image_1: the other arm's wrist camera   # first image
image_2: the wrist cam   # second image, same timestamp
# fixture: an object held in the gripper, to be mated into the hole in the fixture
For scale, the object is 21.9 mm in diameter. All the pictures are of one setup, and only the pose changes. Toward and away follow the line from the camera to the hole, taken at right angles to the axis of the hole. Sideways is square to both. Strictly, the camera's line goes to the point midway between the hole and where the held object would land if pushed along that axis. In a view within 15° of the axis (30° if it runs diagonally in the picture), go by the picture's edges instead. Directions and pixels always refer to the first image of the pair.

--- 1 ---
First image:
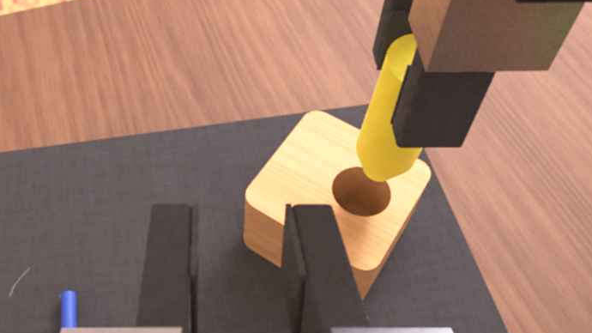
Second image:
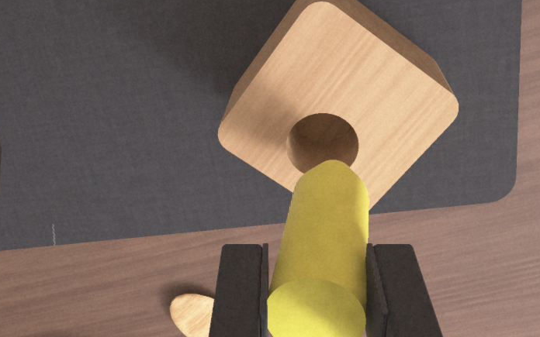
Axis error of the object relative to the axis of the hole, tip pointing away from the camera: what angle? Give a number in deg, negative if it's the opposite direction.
+4
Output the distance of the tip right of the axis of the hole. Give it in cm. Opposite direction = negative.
+0.3
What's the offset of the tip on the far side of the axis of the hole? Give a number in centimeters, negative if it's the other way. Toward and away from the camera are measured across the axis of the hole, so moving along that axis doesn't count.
+0.5
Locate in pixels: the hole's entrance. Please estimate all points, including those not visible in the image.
[361, 190]
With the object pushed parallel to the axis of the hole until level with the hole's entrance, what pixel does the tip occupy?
[373, 183]

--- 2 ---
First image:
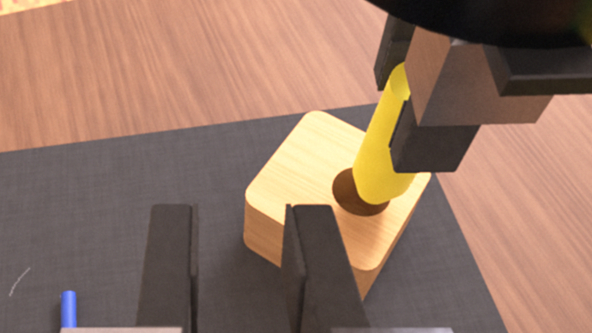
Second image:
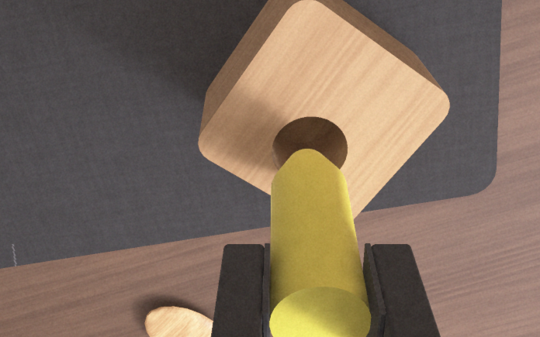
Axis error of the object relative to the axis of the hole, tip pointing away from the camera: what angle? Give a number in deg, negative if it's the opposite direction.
+1
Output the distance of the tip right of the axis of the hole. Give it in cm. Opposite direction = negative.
+0.4
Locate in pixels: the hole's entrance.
[361, 190]
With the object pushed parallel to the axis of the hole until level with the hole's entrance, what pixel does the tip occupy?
[372, 193]

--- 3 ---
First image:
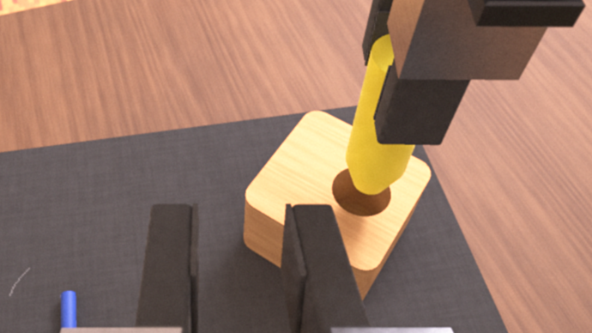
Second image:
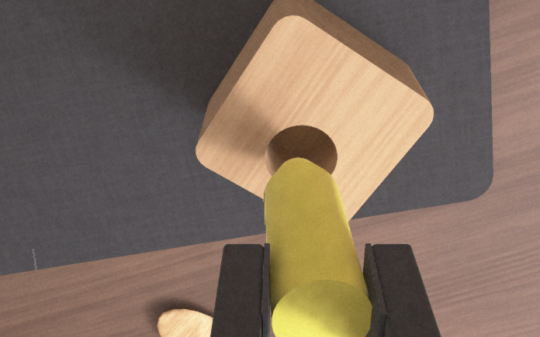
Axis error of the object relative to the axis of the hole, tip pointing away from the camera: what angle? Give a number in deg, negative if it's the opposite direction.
-3
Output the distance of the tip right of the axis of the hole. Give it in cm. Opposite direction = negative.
+0.2
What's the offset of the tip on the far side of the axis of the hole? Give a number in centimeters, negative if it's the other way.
-0.1
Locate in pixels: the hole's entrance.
[361, 190]
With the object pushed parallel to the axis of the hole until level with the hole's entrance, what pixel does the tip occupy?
[364, 194]
